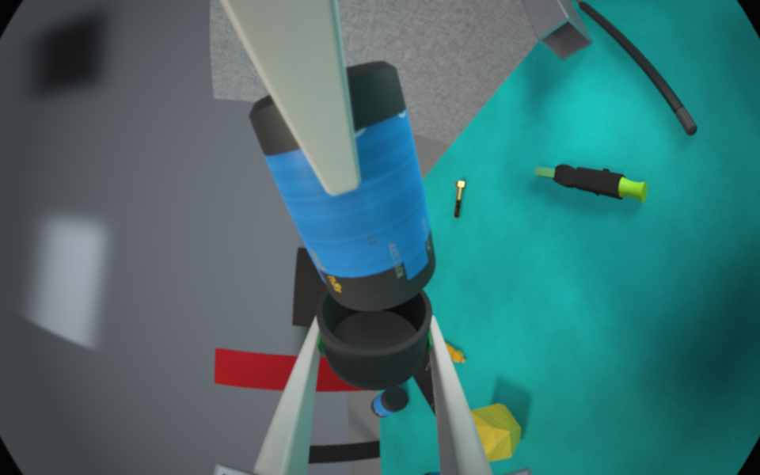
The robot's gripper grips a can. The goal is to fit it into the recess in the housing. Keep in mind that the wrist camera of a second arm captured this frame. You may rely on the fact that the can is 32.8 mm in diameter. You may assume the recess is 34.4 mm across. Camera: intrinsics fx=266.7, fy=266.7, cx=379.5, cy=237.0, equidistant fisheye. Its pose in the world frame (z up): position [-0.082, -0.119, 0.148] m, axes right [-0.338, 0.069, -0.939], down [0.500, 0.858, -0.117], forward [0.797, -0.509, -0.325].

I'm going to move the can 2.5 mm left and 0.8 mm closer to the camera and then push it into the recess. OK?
No. Tilt the can's rear end 14° right and 3° farther from the camera, pivoting on its leading end. Then make that move, and push it straight in.

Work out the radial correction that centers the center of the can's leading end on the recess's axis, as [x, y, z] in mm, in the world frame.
[0.5, 0.5, 2.5]

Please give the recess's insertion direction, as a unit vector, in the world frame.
[0.85, 0.46, -0.27]

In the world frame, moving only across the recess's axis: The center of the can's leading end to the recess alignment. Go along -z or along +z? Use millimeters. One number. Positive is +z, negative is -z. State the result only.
2.5

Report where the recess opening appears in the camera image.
(374, 306)

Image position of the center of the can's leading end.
(381, 272)

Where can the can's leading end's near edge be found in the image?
(383, 308)

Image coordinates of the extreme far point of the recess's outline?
(374, 273)

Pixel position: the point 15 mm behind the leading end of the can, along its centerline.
(367, 231)

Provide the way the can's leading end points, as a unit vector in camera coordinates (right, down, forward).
[0.25, 0.80, 0.55]

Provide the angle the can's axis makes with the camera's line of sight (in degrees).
49

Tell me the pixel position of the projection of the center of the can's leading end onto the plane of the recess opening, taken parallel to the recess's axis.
(381, 304)
